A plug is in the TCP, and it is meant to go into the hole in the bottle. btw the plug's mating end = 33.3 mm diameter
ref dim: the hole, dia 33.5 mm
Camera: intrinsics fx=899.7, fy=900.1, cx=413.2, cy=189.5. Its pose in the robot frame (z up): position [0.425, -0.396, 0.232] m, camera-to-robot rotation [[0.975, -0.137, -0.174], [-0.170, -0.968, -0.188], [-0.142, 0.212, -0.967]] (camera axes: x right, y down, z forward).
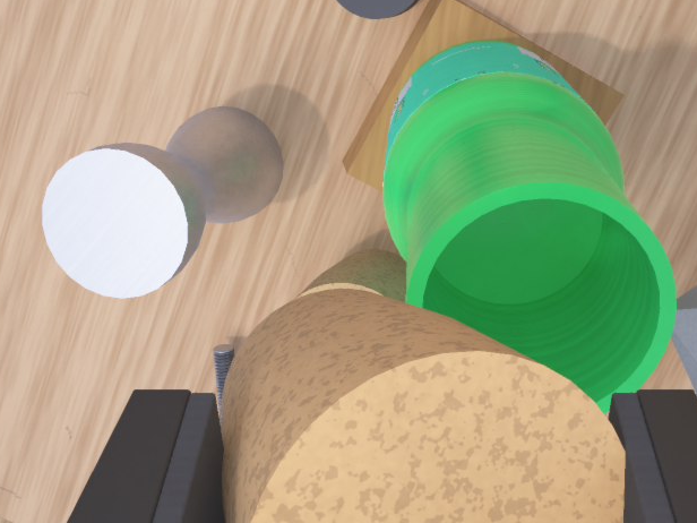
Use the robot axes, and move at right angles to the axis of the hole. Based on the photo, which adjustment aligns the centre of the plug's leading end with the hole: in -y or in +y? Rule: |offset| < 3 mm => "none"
none
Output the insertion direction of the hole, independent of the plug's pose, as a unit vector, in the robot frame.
[-0.13, 0.10, -0.99]
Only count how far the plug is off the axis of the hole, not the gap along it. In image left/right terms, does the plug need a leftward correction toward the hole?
No
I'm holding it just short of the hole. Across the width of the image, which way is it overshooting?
To the left.
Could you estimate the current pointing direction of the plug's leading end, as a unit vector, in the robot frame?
[-0.46, -0.02, -0.89]
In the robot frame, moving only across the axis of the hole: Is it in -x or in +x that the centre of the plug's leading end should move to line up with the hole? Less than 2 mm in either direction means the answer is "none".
+x
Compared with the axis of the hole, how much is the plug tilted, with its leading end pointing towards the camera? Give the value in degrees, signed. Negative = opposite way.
-9
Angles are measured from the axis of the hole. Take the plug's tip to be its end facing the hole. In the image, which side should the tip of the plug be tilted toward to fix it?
Right
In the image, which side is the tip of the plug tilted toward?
Left
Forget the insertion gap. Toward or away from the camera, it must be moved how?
Toward the camera
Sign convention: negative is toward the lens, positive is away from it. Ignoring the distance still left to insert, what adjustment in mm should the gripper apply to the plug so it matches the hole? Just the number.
-2.4
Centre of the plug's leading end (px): (336, 400)
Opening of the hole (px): (540, 311)
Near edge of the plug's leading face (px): (320, 290)
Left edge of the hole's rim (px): (422, 320)
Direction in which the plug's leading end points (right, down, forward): [-0.32, -0.11, 0.94]
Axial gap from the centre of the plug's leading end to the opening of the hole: 16.5 mm
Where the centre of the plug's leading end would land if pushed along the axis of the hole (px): (346, 340)
